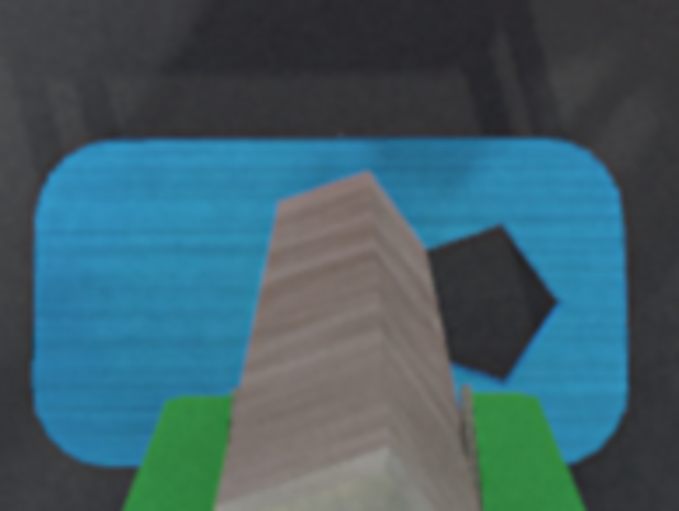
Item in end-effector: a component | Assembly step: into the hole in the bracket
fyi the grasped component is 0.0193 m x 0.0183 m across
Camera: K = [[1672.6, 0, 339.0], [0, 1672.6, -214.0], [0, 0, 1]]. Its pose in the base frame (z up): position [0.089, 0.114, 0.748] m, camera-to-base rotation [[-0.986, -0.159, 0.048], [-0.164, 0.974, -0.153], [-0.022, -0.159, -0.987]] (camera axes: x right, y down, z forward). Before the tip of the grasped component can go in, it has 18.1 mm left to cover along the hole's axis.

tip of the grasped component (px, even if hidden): (344, 247)
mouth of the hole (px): (478, 303)
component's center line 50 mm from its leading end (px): (343, 361)
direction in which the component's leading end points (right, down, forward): [0.00, 0.06, 1.00]
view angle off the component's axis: 12°
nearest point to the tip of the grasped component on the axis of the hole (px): (487, 324)
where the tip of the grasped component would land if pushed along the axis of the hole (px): (347, 232)

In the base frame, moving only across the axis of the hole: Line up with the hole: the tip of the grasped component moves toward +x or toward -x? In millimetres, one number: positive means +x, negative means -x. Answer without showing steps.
-19.2

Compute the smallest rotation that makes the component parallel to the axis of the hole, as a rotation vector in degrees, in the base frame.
[6, 2, 0]

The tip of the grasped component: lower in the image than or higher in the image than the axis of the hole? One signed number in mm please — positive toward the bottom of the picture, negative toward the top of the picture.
-9.3

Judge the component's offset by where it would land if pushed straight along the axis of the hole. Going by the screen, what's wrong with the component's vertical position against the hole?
It's high

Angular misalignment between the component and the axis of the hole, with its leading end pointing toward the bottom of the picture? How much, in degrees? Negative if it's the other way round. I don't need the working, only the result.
-6

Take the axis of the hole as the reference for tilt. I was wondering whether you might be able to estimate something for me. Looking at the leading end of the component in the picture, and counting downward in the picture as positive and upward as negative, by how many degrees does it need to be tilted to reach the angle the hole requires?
+6°

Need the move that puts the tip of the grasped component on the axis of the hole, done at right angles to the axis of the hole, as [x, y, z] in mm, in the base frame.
[-19.2, 6.2, 0.0]

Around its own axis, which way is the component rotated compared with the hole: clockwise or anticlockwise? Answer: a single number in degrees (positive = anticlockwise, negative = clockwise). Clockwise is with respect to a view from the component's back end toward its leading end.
0

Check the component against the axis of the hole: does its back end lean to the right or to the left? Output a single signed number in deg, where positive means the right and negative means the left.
1

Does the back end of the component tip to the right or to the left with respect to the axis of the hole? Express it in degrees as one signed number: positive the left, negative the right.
-1
